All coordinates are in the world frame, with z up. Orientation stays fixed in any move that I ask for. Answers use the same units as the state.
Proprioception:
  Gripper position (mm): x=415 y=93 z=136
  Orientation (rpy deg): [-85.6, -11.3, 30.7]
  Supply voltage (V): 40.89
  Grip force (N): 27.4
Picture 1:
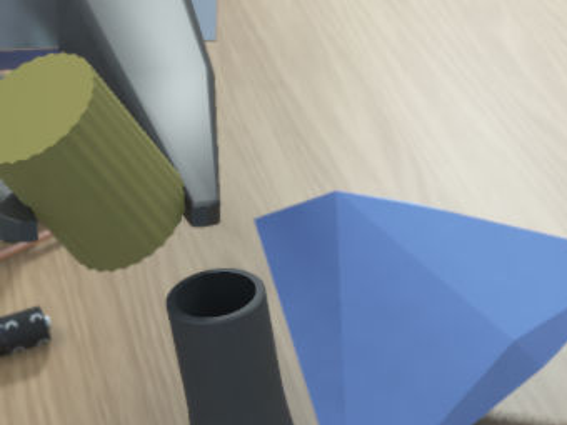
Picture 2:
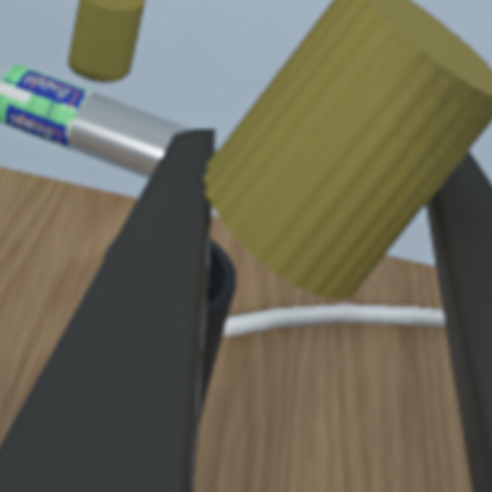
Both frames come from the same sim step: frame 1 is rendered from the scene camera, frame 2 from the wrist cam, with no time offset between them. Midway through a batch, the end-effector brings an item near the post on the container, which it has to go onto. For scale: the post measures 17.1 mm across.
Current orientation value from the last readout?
[-85.6, -11.3, 30.7]
